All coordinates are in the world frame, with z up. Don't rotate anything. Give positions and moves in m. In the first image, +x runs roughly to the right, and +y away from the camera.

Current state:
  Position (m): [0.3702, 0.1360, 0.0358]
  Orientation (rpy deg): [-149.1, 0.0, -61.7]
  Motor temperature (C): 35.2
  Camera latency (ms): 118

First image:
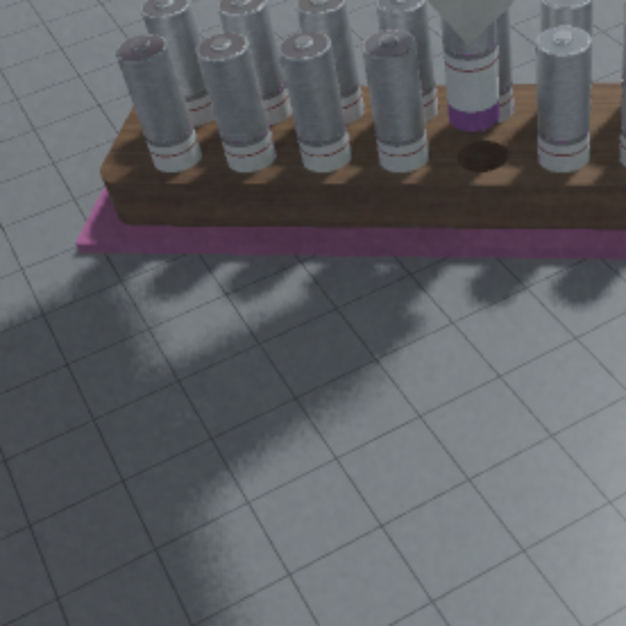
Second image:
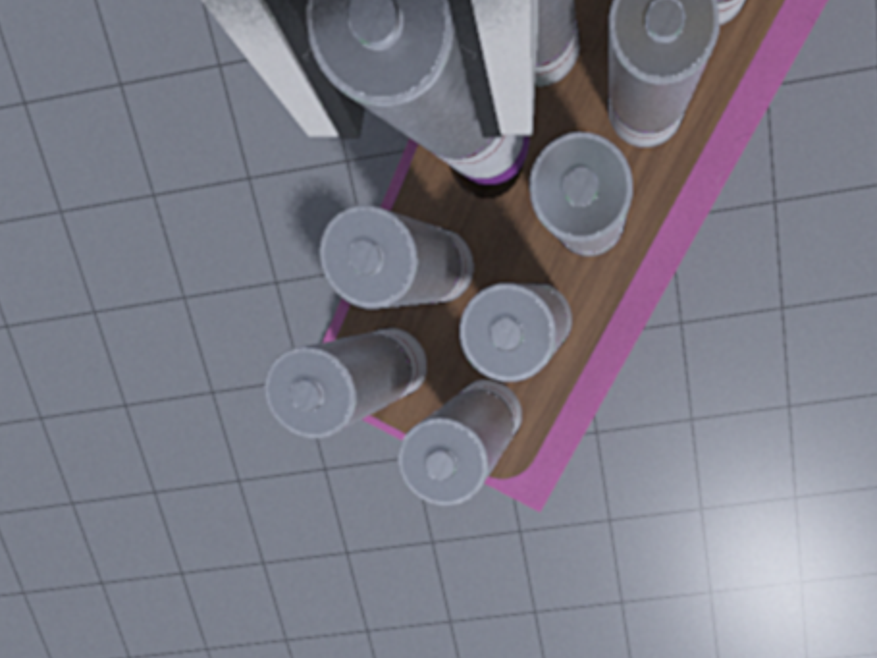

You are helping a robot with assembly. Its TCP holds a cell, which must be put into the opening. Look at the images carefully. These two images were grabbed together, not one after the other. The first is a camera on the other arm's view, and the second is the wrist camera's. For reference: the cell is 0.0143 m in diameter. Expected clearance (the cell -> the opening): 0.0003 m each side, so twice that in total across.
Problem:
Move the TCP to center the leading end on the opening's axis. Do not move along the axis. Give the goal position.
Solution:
[0.3722, 0.1338, 0.0358]
